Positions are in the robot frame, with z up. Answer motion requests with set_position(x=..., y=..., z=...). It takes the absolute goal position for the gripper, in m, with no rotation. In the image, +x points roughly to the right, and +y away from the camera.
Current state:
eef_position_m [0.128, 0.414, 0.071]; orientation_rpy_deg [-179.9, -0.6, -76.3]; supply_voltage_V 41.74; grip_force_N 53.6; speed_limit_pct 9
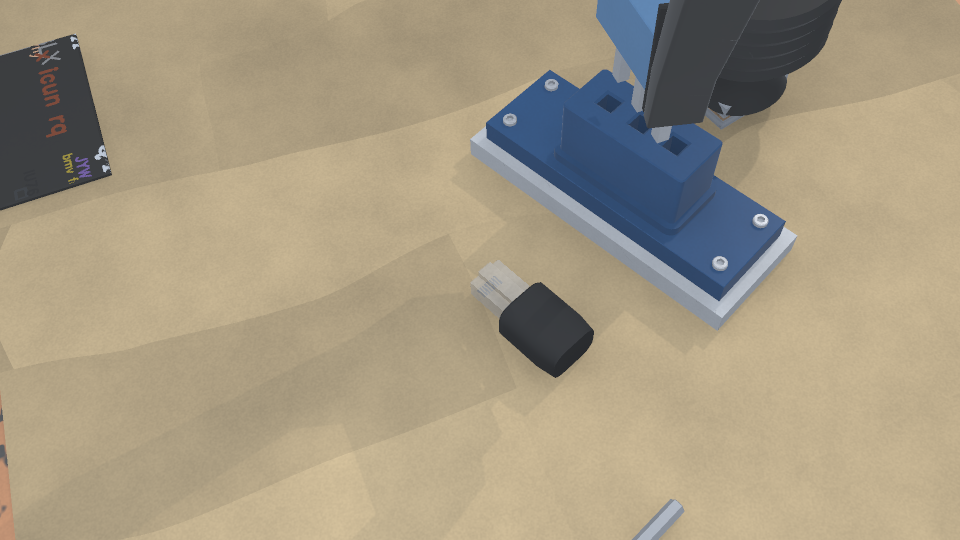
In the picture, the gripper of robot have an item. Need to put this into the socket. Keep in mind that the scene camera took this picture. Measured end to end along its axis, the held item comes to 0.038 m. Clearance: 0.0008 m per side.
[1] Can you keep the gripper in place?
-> set_position(x=0.128, y=0.414, z=0.071)
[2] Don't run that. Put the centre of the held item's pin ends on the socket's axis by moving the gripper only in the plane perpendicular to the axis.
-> set_position(x=0.130, y=0.417, z=0.071)
